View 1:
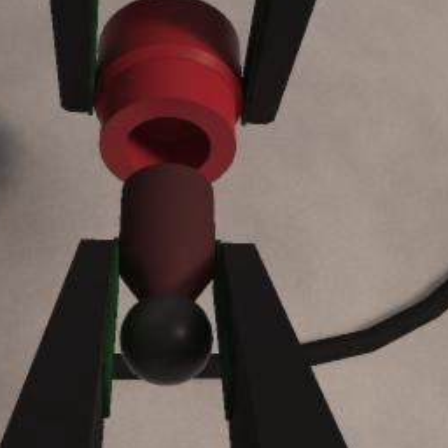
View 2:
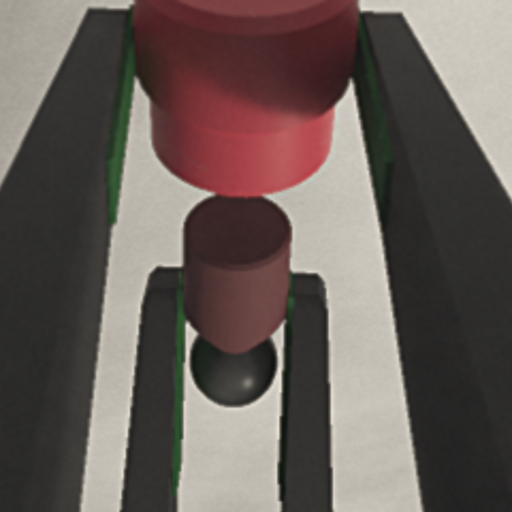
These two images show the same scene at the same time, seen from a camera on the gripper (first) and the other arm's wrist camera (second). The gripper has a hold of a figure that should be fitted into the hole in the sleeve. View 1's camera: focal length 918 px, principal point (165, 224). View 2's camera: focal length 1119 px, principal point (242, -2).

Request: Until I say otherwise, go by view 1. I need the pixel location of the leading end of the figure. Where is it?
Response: (167, 192)
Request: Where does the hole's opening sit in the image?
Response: (167, 148)
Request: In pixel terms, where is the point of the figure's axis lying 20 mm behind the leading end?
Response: (166, 307)
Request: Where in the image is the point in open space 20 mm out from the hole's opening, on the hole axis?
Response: (166, 250)
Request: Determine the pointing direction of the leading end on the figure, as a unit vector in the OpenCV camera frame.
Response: [0.01, -0.77, 0.64]
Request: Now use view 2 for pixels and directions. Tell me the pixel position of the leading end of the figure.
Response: (237, 226)
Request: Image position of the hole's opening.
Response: (241, 132)
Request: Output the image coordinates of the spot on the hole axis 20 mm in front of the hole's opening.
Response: (237, 253)
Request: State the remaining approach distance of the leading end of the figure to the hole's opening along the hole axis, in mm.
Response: 12.0 mm
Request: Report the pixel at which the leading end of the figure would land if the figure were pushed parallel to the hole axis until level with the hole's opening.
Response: (240, 151)
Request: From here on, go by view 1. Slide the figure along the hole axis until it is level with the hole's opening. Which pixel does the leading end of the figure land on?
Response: (168, 133)
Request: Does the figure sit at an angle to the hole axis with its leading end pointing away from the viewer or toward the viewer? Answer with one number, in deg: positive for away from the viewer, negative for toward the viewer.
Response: -0.2
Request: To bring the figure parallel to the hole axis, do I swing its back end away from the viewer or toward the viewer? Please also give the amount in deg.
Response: 0.2 degrees toward
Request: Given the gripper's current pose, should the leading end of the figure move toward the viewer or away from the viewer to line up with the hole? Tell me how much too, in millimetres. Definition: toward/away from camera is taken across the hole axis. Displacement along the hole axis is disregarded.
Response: 3.2 mm away
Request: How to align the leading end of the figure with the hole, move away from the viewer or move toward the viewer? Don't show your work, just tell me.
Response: away
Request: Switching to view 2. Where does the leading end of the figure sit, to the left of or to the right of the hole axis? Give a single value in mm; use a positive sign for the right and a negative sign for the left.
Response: -0.1
